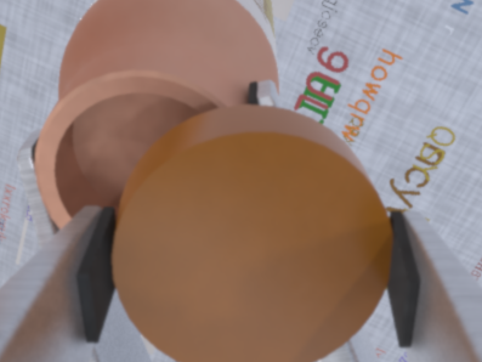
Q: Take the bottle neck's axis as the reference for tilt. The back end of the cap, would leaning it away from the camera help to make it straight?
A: Yes

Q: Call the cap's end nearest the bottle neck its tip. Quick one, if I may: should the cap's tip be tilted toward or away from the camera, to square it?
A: Toward

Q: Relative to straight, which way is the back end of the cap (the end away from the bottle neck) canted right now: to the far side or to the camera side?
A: Camera side

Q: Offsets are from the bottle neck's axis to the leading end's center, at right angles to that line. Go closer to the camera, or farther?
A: Closer.

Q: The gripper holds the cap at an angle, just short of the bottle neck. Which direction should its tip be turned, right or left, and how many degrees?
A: Right, 4 degrees

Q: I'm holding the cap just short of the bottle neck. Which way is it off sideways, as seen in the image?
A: Right.
